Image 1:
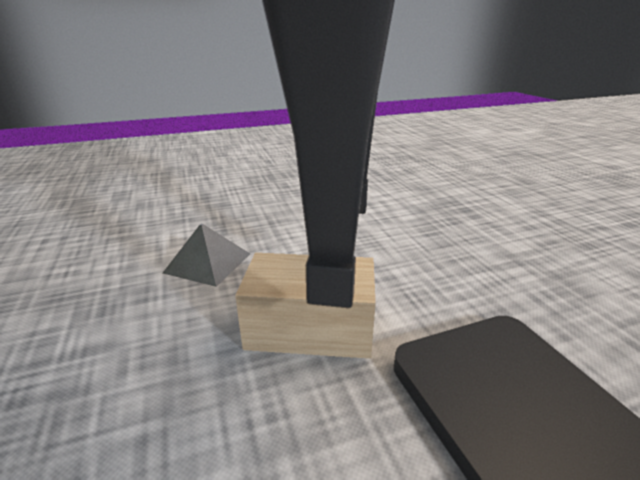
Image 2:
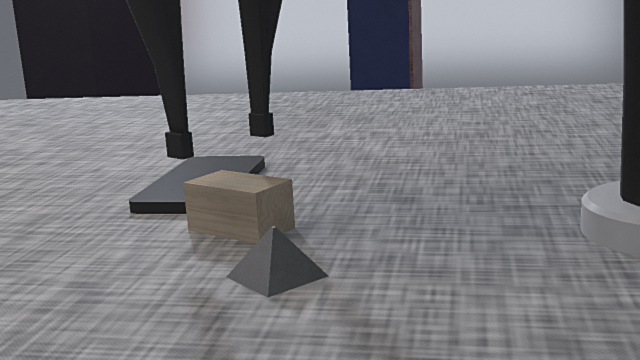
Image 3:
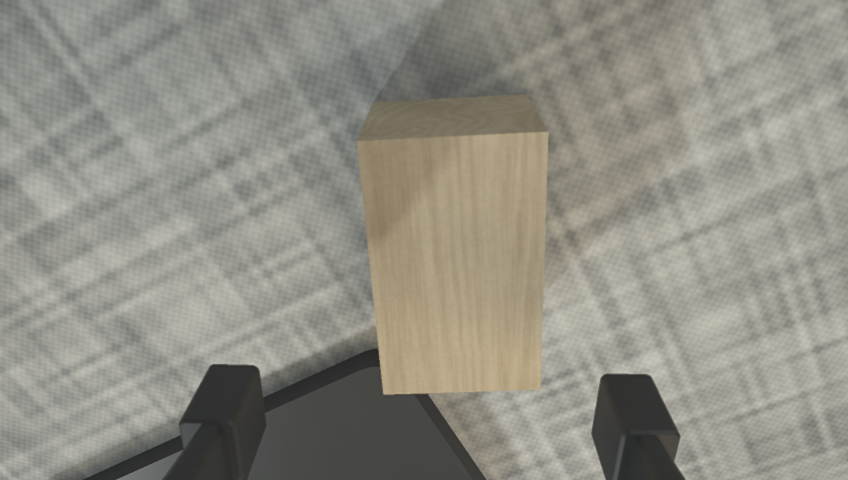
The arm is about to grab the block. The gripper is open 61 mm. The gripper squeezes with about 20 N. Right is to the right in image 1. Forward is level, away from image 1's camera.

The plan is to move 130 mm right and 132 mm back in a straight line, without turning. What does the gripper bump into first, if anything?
Nothing
